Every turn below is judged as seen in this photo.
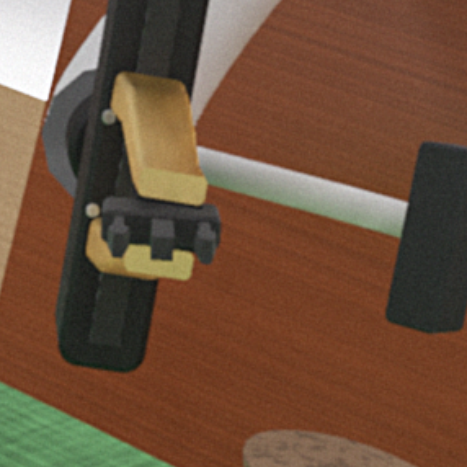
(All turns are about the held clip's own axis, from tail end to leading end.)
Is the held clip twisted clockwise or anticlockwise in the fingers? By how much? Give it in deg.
anticlockwise, 6 deg
